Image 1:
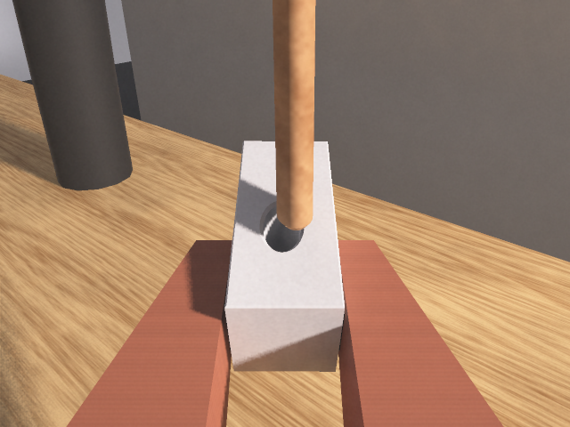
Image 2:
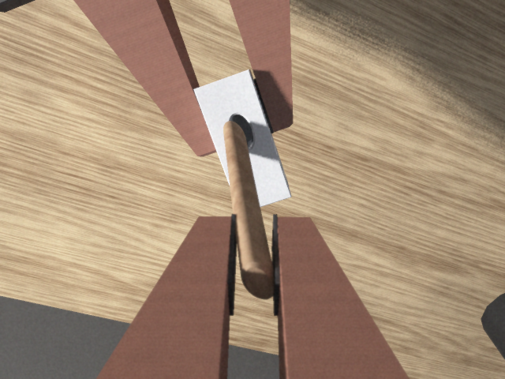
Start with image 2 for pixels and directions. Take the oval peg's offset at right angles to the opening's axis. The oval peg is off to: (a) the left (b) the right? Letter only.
a
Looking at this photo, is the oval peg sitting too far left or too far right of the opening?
It's sitting too far left.
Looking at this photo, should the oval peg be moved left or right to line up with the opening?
It should be moved right.
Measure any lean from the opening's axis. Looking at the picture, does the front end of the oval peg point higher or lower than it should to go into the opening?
higher
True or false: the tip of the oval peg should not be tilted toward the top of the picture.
True
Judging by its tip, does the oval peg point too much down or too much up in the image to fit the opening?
up
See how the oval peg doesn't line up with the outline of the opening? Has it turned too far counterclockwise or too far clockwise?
counterclockwise
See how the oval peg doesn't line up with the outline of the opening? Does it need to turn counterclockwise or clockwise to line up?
clockwise
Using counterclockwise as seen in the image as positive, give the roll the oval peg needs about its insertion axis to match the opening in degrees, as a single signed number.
-4
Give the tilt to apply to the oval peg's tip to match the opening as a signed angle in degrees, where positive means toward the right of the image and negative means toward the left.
+7°
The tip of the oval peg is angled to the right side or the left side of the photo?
It is angled to the left side.
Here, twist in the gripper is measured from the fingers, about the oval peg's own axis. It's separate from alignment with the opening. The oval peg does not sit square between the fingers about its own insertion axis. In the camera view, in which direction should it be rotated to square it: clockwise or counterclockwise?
Clockwise
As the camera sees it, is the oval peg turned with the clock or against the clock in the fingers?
against
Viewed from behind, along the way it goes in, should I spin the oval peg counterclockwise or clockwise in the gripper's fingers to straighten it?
clockwise
